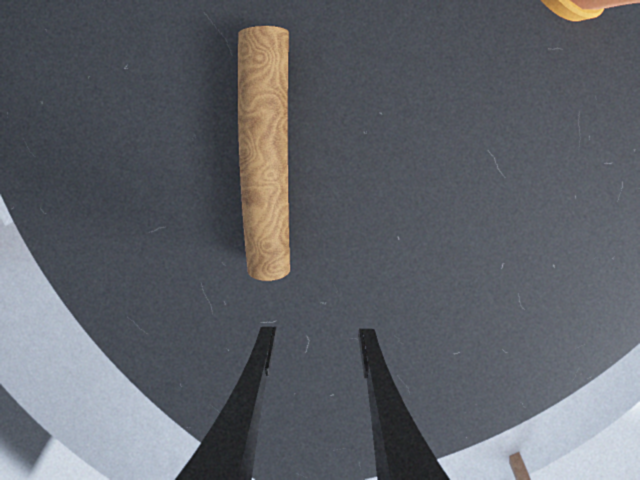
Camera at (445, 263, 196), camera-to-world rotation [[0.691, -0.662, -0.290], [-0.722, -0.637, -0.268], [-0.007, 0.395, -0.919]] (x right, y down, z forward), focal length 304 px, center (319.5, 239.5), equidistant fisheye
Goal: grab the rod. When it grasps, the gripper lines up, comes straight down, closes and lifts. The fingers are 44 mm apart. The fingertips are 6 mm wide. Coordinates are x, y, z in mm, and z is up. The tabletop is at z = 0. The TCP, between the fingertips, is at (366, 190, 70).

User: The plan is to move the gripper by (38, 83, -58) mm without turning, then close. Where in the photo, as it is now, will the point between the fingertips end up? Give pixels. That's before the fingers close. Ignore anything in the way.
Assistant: (264, 154)

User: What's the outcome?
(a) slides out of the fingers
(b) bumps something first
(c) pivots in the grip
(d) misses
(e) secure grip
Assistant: e

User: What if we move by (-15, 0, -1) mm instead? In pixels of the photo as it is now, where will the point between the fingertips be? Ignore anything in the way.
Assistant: (299, 344)

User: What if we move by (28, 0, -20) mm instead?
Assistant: (352, 280)

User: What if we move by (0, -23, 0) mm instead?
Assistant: (347, 352)

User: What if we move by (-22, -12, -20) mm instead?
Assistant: (307, 338)
